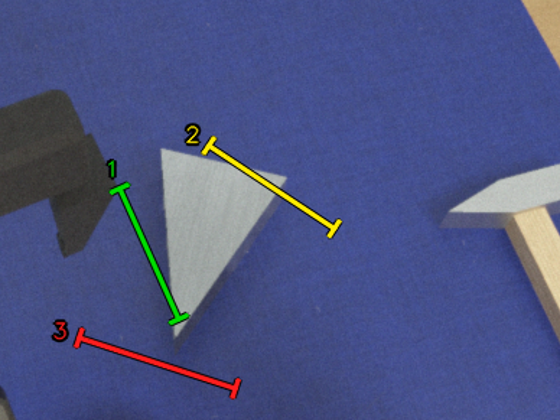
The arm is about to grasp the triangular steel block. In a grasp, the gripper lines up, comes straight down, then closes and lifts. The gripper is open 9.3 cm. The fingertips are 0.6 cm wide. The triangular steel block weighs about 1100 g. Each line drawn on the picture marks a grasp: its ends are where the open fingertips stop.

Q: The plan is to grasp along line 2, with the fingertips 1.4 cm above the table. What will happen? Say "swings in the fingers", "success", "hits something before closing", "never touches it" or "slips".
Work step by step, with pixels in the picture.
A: Open fingertips: [208, 145] and [334, 228]
Way in: clear.
The fingers overlap it by 1.7 cm from their tips.
They meet a corner or a slope.
That's too steep for friction to hold.
Answer: slips
